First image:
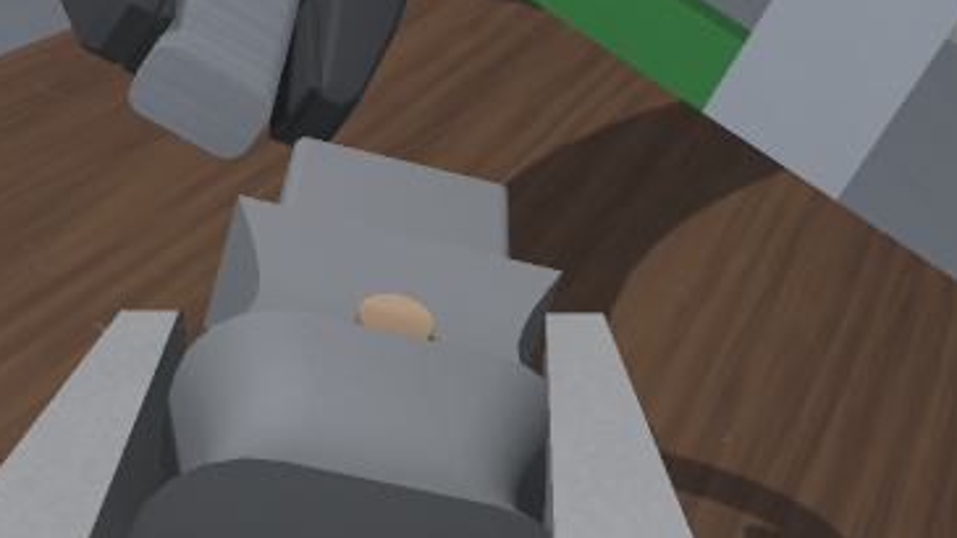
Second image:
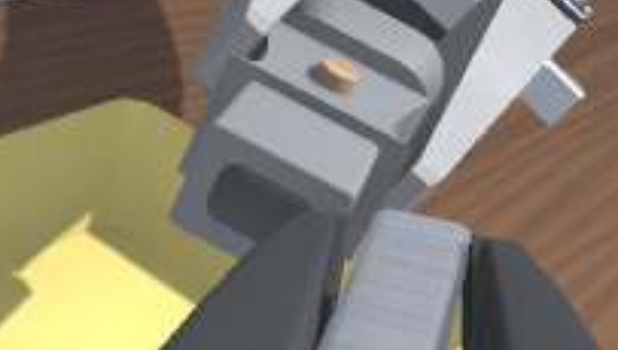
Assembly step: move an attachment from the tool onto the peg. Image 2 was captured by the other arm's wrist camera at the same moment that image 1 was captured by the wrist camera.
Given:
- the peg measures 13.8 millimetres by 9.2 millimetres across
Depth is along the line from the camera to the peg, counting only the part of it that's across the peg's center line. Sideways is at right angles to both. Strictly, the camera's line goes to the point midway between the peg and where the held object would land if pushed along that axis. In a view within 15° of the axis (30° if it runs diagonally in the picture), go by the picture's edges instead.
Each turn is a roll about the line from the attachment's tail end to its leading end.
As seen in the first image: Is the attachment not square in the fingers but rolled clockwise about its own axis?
Yes

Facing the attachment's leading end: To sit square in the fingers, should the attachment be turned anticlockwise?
No

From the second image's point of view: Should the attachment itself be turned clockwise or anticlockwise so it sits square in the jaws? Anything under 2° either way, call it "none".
Clockwise
